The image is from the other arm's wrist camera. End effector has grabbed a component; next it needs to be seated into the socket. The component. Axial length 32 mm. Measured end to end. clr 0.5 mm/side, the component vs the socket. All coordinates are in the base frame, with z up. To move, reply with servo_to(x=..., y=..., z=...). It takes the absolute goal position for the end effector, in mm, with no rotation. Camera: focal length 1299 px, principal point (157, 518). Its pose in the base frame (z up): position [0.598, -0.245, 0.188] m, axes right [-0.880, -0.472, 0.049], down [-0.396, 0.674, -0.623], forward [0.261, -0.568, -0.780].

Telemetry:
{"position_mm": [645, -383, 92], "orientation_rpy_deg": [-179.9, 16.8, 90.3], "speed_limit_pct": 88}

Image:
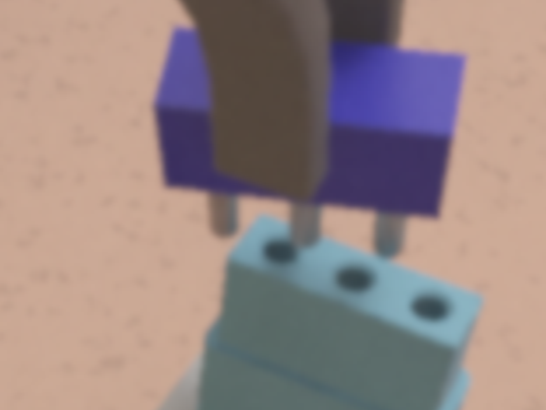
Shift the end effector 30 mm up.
servo_to(x=645, y=-383, z=122)
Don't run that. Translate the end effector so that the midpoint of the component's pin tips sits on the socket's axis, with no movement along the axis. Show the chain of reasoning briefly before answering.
Now at [645, -383, 92]
Move by [-8, -1, 0]
x: 645 - 8 = 637
y: -383 - 1 = -384
z: 92 + 0 = 92
So: servo_to(x=637, y=-384, z=92)
